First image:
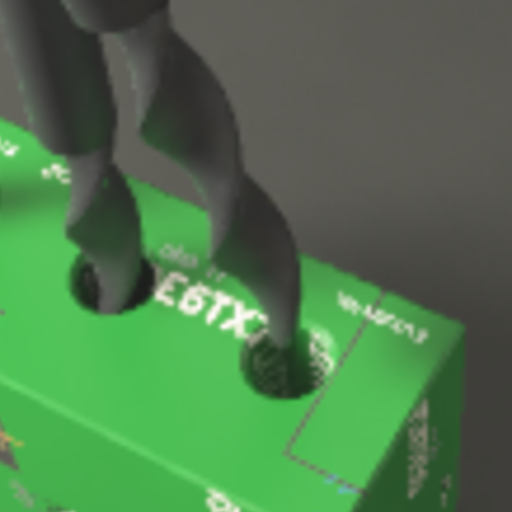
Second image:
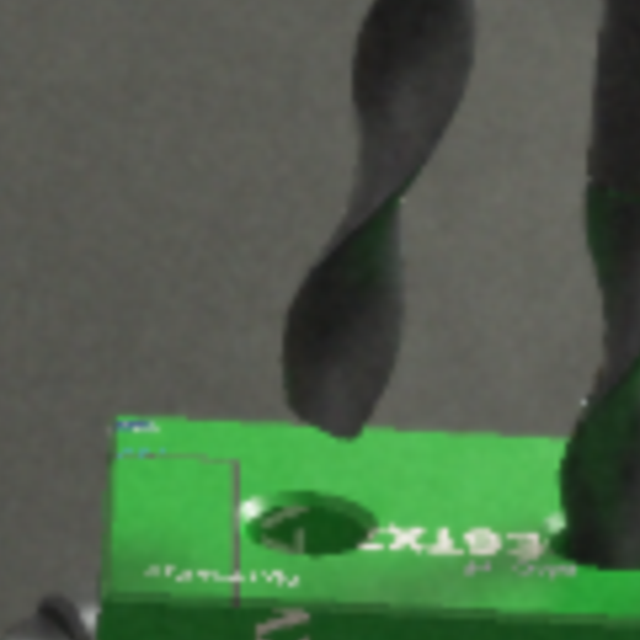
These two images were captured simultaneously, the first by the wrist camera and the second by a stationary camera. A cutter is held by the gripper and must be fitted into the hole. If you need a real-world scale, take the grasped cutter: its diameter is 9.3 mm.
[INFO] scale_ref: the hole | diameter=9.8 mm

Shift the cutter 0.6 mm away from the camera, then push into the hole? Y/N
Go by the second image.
No. Tilt the cutter's upper end 10° left and 6° towards the camera, pivoting on its bottom. Then make that move, and slide it straight in.
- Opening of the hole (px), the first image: (288, 359)
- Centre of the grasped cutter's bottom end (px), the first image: (283, 311)
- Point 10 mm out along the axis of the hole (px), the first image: (283, 315)
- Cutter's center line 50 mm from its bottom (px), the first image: (141, 37)
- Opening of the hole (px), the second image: (306, 523)
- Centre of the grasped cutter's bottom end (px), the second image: (320, 418)
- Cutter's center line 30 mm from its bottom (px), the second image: (413, 58)
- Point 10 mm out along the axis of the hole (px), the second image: (315, 407)
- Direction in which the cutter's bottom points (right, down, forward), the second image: [-0.25, 0.95, 0.17]
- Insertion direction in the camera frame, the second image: [-0.08, 0.95, 0.29]
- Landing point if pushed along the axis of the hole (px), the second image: (312, 527)
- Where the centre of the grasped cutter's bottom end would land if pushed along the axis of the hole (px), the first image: (288, 353)
